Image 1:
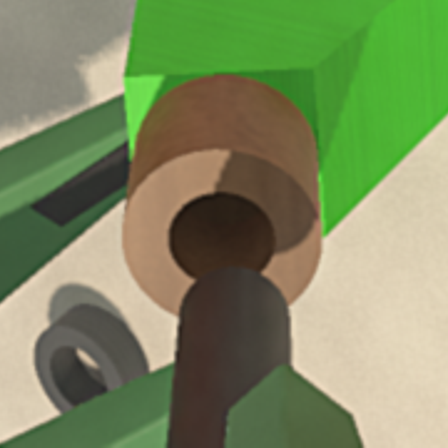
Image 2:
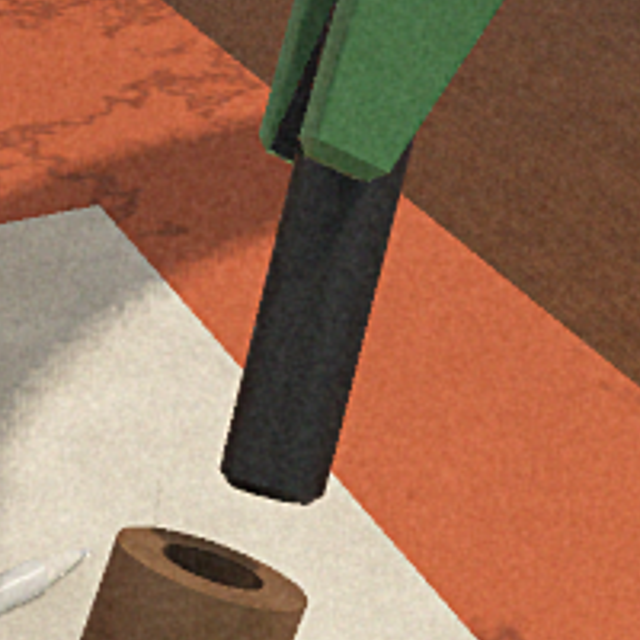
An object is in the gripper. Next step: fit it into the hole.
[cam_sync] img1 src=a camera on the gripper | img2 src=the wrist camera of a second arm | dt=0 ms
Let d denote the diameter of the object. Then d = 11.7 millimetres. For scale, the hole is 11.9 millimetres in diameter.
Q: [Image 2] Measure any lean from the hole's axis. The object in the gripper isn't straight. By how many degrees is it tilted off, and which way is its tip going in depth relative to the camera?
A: 4°, tip toward the camera

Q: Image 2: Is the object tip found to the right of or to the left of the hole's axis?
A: Right

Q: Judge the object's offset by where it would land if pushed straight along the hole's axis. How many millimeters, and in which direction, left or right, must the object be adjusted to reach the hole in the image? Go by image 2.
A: 3 mm, left

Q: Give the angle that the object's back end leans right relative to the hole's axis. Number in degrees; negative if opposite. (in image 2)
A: -6

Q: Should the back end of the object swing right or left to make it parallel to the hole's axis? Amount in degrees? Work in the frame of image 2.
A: 6° right
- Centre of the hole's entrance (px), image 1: (221, 240)
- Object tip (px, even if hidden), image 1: (234, 314)
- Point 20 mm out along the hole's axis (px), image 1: (216, 355)
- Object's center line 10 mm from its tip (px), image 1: (233, 363)
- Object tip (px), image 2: (268, 493)
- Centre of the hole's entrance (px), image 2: (213, 566)
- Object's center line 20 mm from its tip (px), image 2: (314, 311)
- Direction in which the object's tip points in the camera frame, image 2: [-0.23, 0.97, 0.11]
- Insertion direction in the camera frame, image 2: [-0.33, 0.92, 0.19]
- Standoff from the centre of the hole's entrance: 10 mm
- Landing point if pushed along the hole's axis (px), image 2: (238, 575)
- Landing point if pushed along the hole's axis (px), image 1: (236, 260)

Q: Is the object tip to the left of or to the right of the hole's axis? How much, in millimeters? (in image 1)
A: 2 mm right

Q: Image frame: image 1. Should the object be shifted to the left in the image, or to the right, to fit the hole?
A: It should be shifted to the left.

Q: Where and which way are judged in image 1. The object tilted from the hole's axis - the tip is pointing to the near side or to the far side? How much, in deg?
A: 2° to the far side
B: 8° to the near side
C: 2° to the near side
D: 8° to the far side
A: D

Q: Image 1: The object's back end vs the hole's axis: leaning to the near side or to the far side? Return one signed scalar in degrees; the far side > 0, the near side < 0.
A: -8

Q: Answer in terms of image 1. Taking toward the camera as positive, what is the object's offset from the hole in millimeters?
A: -2 mm
